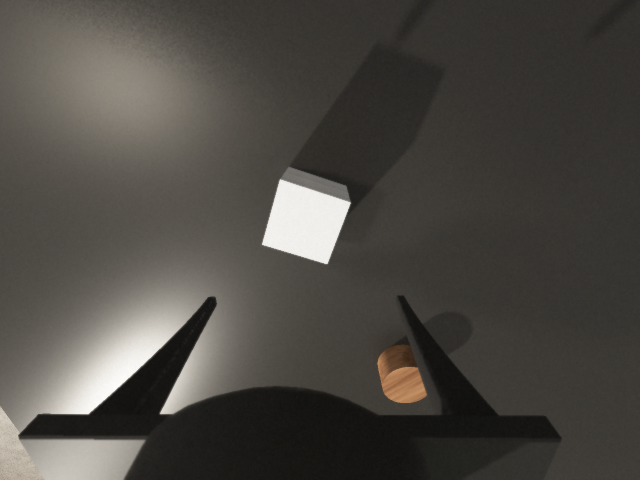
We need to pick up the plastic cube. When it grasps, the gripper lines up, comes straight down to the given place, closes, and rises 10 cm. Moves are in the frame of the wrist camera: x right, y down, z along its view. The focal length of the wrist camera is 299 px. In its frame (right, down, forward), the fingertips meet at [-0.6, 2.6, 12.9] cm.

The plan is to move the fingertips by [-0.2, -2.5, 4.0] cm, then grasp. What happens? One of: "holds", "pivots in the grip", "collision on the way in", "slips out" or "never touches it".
slips out

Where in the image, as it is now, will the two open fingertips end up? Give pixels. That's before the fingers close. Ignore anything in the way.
[237, 242] and [374, 241]

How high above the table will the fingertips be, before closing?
1.6 cm
